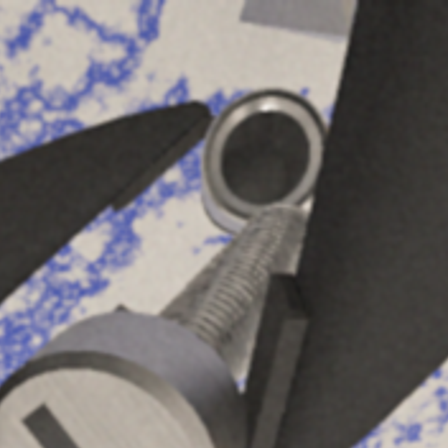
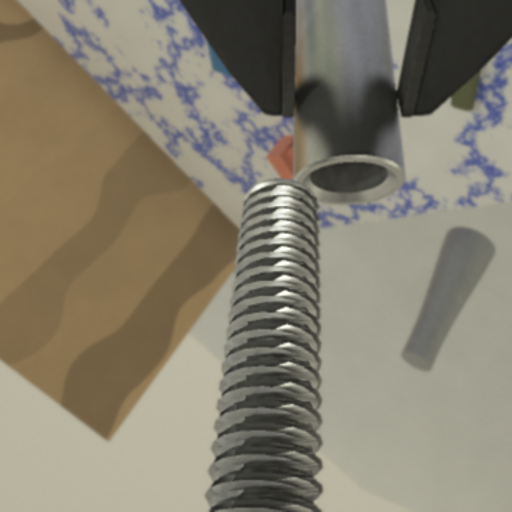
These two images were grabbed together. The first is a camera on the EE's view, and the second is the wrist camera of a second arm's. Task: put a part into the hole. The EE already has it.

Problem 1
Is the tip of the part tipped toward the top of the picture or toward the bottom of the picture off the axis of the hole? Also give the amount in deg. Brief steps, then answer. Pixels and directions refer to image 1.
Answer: Tip at (282, 245)
50 mm back along its center line: (185, 362)
If it were straight, that would be at (319, 238)
The difference has a component of 125.8 px toward the bottom of the picture
At about 10.01 px/mm, that's 125.8 / 10.01 = 12.6 mm
Its tail end leans asin(12.6 / 50) = 15° that way, so its tip points toward the top of the picture
Answer: 15° up
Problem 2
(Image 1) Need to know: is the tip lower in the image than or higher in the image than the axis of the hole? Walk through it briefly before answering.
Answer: Tip at (282, 245), hole at (265, 157)
Gap along the axis ≈ 6.1 mm
Pushed straight in, it lands at (279, 245)
Its miss has a component of 88.9 px toward the bottom of the picture
Scale that way ≈ 7.24 px/mm
Offset = 88.9 / 7.24 = 12.3 mm
Answer: Lower
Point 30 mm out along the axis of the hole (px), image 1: (280, 134)
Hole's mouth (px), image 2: (349, 183)
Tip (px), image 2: (280, 204)
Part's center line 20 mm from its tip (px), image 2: (274, 315)
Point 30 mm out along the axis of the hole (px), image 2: (360, 371)
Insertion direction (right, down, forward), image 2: [0.00, -0.90, 0.44]
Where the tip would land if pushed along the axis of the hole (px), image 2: (280, 169)
